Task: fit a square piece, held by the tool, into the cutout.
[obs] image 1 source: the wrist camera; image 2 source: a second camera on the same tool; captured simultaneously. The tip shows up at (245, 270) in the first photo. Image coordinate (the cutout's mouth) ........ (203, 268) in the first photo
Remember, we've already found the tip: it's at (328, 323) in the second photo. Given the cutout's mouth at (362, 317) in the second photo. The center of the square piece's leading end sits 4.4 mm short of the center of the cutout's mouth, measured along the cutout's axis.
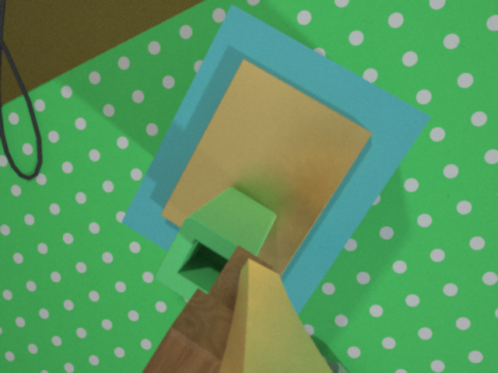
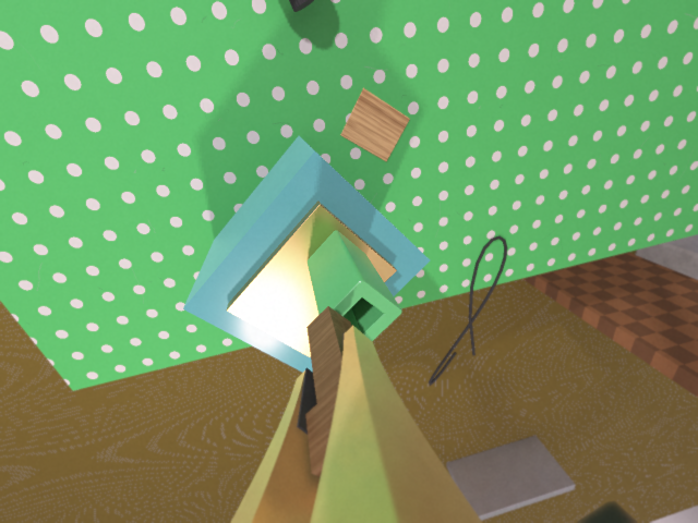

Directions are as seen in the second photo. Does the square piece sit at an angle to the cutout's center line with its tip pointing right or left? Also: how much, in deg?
right, 0.4 degrees
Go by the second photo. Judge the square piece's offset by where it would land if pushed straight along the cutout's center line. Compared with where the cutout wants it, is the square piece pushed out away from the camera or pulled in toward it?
Pulled in
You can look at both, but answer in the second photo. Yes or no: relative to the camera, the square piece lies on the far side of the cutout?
No
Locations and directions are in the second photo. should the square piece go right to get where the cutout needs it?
yes
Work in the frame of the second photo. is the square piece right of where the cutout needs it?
no
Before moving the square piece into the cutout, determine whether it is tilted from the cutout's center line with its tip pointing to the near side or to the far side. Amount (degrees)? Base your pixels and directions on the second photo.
far side, 0.8 degrees
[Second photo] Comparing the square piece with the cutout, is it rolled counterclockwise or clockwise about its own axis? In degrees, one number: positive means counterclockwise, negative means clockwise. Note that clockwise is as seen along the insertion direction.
-1.5
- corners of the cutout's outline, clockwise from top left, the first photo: (195, 240), (230, 262), (210, 295), (176, 273)
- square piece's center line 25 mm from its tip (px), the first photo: (230, 302)
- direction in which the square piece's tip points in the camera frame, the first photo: [0.17, -0.17, 0.97]
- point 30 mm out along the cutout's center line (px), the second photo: (381, 362)
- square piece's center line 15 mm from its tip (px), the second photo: (333, 345)
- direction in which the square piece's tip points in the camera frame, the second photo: [-0.18, -0.43, 0.89]
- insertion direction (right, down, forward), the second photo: [-0.19, -0.44, 0.88]
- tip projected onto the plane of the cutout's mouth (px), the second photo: (327, 317)
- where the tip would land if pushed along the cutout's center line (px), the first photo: (247, 266)
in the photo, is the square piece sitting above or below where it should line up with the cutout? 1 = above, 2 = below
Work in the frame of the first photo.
1
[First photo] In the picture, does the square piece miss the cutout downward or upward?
It misses upward in the picture.
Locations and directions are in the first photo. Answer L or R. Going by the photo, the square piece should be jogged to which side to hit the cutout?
L
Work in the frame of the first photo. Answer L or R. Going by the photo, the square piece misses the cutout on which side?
R
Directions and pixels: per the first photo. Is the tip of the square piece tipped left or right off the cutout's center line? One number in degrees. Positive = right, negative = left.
-0.8
